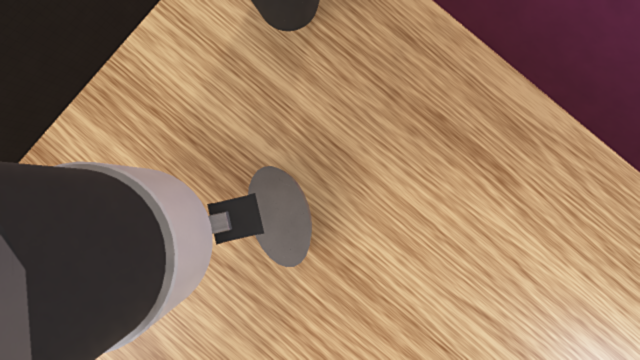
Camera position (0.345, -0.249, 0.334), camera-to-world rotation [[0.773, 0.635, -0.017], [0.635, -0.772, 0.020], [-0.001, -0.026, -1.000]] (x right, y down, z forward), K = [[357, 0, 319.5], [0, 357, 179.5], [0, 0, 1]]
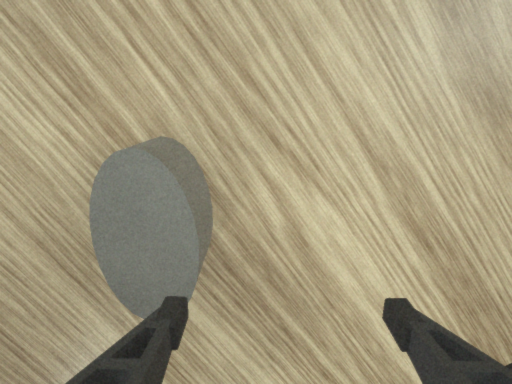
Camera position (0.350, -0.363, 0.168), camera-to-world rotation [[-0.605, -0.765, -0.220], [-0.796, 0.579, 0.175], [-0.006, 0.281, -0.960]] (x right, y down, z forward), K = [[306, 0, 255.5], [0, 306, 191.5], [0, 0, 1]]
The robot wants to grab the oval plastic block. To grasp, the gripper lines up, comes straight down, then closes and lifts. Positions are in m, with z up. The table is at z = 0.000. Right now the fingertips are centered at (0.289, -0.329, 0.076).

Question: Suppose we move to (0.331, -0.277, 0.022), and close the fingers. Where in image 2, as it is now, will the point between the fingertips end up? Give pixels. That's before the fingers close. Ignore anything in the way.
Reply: (148, 236)

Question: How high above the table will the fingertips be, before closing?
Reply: 0.022 m

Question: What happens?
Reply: It's held firmly, and lifts cleanly.
